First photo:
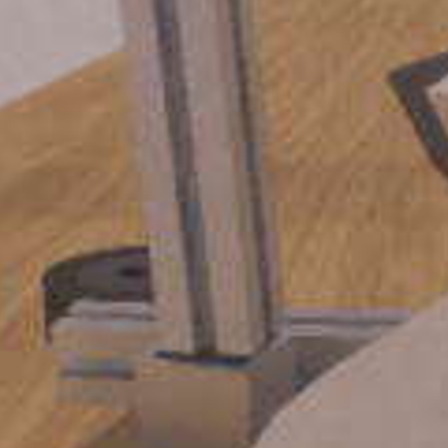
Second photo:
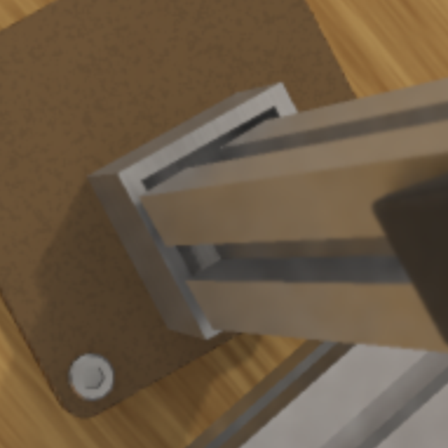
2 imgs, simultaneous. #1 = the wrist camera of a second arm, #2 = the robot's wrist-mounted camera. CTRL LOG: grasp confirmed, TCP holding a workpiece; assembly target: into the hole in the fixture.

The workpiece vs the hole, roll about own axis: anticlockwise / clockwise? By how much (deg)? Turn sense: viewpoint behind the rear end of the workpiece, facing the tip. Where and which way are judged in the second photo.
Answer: 1° anticlockwise
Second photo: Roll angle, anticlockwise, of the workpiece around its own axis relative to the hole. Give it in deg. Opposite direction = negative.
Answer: 1
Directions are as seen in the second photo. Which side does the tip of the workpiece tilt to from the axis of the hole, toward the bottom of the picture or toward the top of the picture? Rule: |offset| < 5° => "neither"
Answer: neither
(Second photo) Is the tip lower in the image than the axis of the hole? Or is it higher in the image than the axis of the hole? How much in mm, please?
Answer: 2 mm lower
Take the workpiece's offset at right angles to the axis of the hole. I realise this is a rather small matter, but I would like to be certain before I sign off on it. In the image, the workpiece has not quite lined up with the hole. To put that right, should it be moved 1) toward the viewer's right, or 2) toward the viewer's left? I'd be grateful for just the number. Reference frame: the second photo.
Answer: 1
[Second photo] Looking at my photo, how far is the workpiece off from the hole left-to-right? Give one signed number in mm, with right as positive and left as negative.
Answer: -1 mm
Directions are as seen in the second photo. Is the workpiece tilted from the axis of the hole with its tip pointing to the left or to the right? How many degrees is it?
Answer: 4° left
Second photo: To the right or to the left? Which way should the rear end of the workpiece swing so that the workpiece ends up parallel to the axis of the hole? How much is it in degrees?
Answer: 4° left
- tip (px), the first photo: (225, 336)
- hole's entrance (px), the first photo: (216, 346)
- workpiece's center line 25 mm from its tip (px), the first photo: (212, 220)
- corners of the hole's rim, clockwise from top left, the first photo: (149, 357), (193, 325), (279, 334), (241, 368)
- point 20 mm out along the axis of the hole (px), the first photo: (211, 254)
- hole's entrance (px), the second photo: (243, 211)
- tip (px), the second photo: (239, 224)
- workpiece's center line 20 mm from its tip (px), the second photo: (292, 220)
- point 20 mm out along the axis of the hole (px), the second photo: (287, 211)
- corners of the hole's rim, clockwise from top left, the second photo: (140, 180), (274, 105), (345, 241), (213, 316)
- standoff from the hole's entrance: 2 mm
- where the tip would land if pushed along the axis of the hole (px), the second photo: (235, 224)
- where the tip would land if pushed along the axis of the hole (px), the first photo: (226, 345)
